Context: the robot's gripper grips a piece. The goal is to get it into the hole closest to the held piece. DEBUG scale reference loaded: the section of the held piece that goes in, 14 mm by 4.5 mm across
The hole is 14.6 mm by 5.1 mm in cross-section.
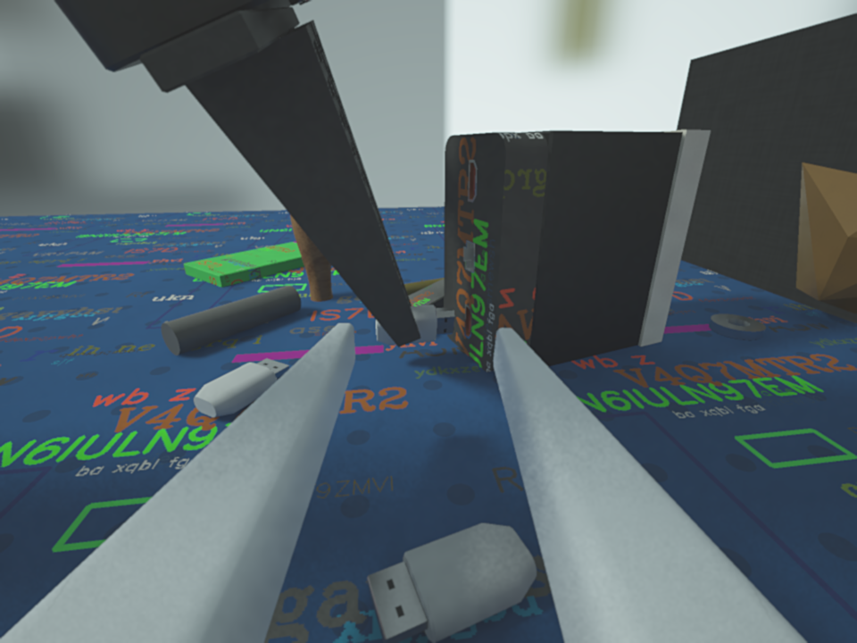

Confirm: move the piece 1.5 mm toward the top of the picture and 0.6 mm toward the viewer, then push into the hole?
Not yet. That move goes the wrong way. Tilt the piece's back end 5 degrees toward the bottom of the picture and 10 degrees toward the viewer, pivoting on its tip. Twist it 15 degrees anticlockwise, as seen from its back end. Move the piece 1.5 mm toward the bottom of the picture and 0.6 mm toward the viewer. Then guide it straight in.
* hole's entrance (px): [468, 322]
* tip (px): [453, 321]
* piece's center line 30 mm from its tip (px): [389, 327]
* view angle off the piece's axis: 77 degrees
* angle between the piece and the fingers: 68 degrees
